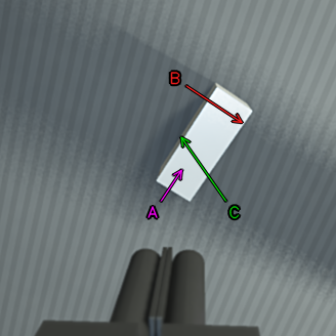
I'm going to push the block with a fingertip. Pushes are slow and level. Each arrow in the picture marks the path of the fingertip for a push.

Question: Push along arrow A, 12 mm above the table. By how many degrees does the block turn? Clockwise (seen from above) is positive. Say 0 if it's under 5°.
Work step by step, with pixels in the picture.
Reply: The push goes from (161, 200) to (181, 170).
In the picture, it goes mostly up.
The center of mass is at (202, 141).
The push's line passes through the center of mass.
Pushing up, through the center of mass, slides it with almost no turn.
Answer: 0
